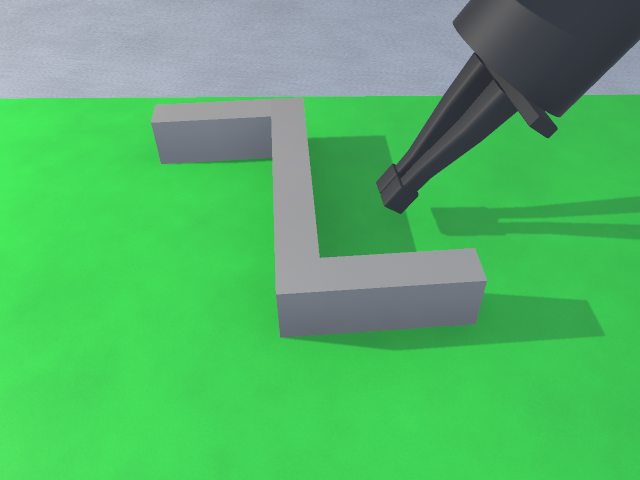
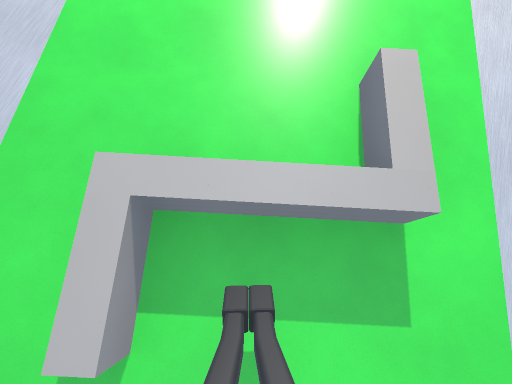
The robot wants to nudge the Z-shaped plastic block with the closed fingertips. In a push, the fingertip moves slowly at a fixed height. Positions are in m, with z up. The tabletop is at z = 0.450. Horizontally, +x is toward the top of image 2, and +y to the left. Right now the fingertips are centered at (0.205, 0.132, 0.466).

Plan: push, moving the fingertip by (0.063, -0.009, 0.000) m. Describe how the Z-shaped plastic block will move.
It slides along with almost no turn.

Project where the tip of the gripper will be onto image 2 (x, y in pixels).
(267, 167)

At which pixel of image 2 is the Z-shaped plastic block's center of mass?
(263, 190)
